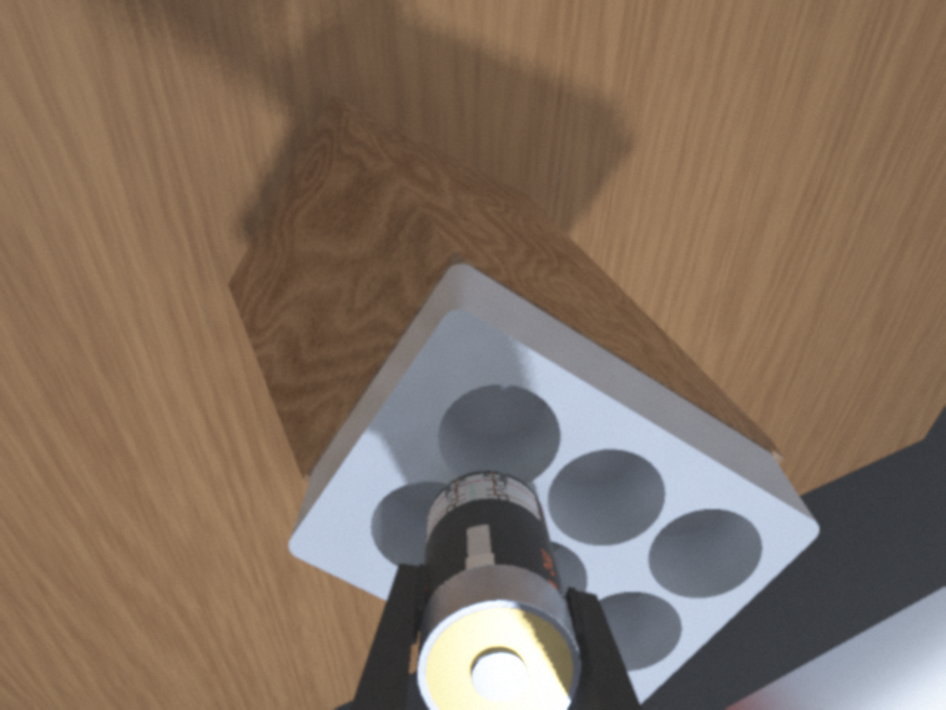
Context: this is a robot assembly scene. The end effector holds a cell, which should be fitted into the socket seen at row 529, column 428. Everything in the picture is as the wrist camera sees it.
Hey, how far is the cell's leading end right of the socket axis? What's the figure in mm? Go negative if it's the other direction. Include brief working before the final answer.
Leading end at x=486, y=524, socket at x=428, y=529
Gap along the axis ≈ 6.1 mm
Pushed straight in, it lands at x=485, y=510
Its miss has a component of 56.6 px right
Scale that way ≈ 3.47 px/mm
Offset = 56.6 / 3.47 = 16.3 mm
So: 16.3
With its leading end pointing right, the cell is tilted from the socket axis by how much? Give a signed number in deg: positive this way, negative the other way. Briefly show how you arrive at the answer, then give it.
Leading end at x=486, y=524
50 mm back along its center line: x=496, y=638
If it were straight, that would be at x=490, y=669
The difference has a component of 4.6 px right
At about 4.61 px/mm, that's 4.6 / 4.61 = 1.0 mm
Its tail end leans asin(1.0 / 50) = 1° that way, so its leading end points left
So: -1
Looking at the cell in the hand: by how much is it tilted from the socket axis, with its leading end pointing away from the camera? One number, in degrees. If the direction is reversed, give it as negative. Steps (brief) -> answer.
Leading end at x=486, y=524
50 mm back along its center line: x=496, y=638
If it were straight, that would be at x=490, y=669
The difference has a component of 29.0 px closer to the camera
At about 3.4 px/mm, that's 29.0 / 3.4 = 8.5 mm
Its tail end leans asin(8.5 / 50) = 10° that way, so its leading end points farther from the camera
So: 10
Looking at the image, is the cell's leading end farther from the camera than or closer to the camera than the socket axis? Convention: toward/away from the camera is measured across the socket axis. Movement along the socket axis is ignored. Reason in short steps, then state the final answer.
Leading end at x=486, y=524, socket at x=428, y=529
Gap along the axis ≈ 6.1 mm
Pushed straight in, it lands at x=485, y=510
Its miss has a component of 20.0 px closer to the camera
Scale that way ≈ 2.81 px/mm
Offset = 20.0 / 2.81 = 7.1 mm
So: closer
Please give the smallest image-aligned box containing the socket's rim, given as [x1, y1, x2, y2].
[371, 481, 486, 574]
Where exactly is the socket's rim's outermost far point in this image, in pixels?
x=428, y=574
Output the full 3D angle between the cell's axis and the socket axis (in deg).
10
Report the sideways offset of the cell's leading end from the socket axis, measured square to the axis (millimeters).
17.8
